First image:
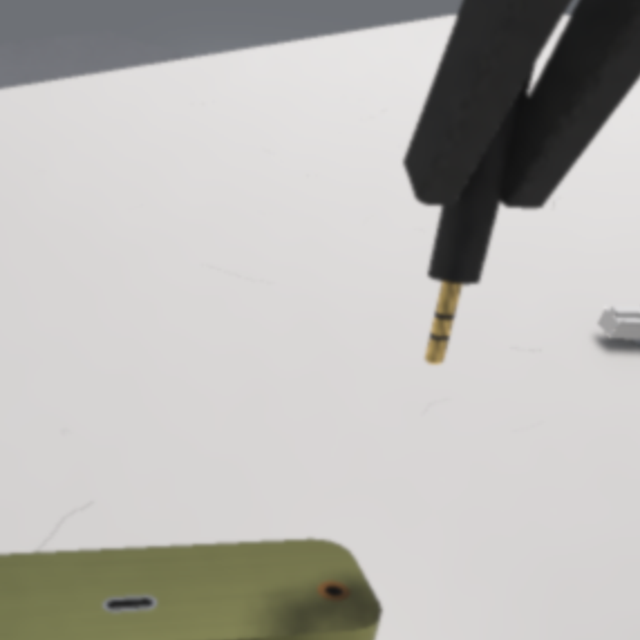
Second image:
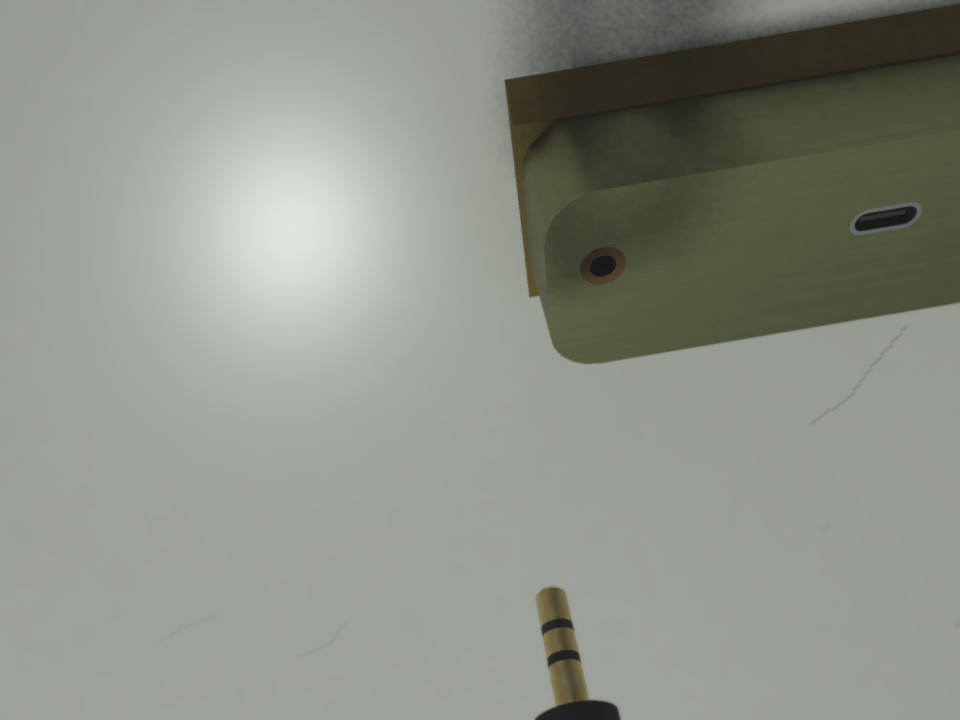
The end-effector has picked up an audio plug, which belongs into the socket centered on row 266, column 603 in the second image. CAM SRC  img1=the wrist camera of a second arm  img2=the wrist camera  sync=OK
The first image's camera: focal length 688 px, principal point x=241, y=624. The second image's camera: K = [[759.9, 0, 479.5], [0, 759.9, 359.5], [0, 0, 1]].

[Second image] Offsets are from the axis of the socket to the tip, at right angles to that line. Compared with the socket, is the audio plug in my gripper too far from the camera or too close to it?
It's too far from the camera.

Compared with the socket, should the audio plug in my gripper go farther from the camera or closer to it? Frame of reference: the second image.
It should go closer to the camera.
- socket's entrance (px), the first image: x=333, y=590
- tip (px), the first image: x=433, y=362
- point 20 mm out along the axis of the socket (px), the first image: x=349, y=503
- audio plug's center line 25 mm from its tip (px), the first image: x=471, y=201
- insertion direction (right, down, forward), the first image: [-0.06, 0.77, 0.63]
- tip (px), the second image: x=549, y=591
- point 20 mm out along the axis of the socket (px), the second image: x=641, y=364
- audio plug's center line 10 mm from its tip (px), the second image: x=567, y=678
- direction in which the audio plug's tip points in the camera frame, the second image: [-0.12, -0.69, 0.71]
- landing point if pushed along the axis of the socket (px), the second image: x=499, y=344
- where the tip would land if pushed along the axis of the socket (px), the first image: x=388, y=554
